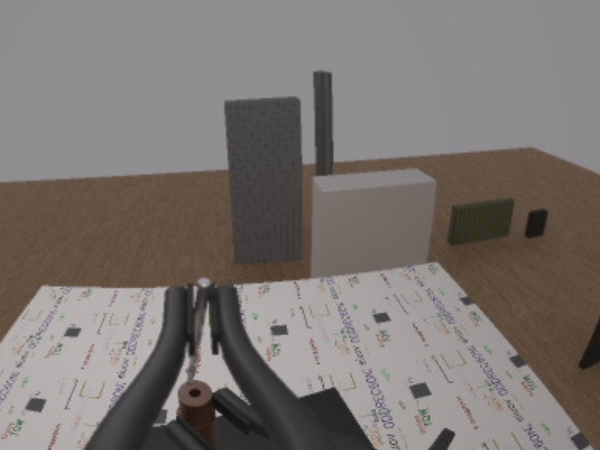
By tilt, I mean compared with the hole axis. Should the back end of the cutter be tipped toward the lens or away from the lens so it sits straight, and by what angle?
Away from the lens, 4°
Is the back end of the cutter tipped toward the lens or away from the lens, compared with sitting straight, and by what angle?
Toward the lens, 4°
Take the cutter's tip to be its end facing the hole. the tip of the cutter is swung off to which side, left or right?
left
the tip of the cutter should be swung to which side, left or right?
right
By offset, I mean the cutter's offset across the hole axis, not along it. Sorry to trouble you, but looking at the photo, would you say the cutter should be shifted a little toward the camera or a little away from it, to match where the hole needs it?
away
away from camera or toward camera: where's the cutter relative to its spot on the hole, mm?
toward camera, 2.2 mm
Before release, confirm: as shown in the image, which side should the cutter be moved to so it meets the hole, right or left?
Right
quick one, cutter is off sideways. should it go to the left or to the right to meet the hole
to the right
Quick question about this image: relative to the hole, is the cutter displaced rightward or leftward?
It's displaced leftward.
